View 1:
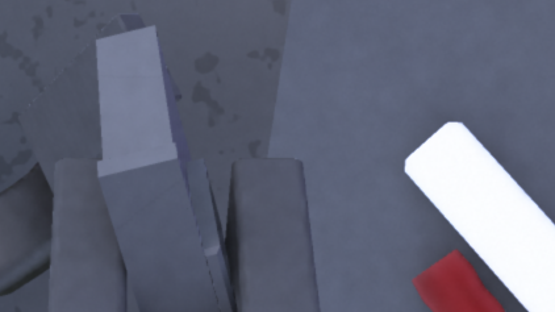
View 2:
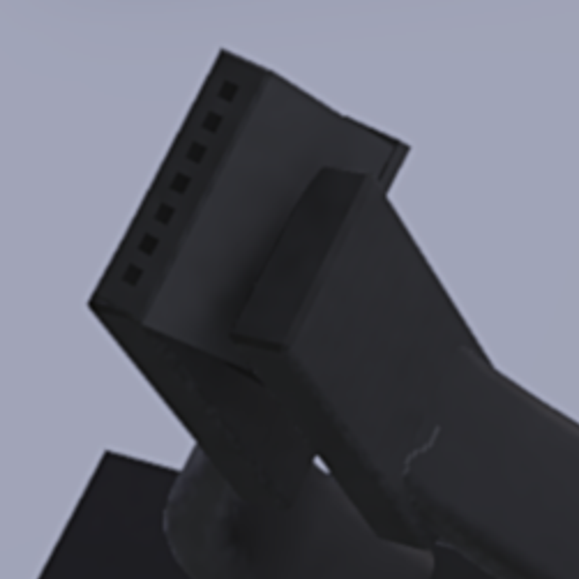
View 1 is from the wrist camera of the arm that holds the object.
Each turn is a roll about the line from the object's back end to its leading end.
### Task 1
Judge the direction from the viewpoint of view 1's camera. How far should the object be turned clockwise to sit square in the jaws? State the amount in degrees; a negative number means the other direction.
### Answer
14
